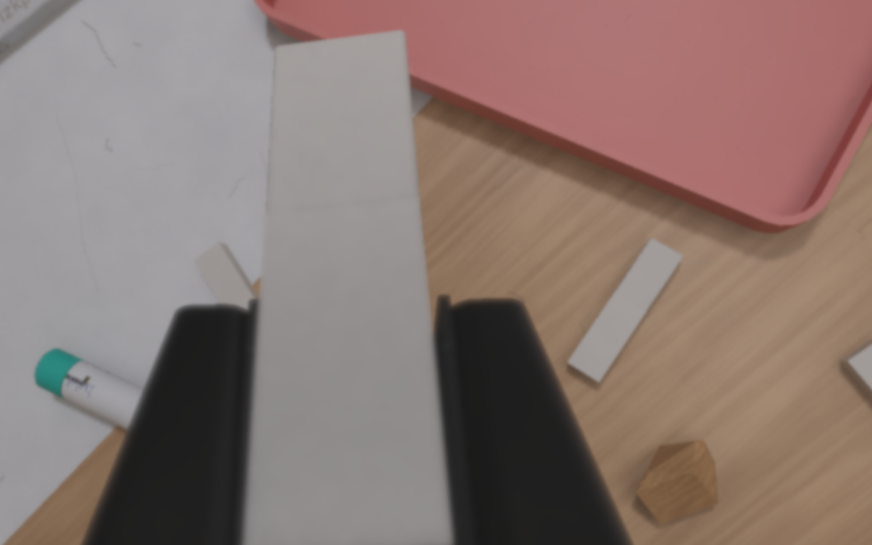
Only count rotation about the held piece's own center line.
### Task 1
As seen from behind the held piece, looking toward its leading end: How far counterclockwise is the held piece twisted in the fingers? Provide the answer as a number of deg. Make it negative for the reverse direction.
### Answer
7

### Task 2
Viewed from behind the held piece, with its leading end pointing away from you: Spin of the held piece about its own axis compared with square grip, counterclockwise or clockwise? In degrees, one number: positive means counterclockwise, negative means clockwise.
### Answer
7
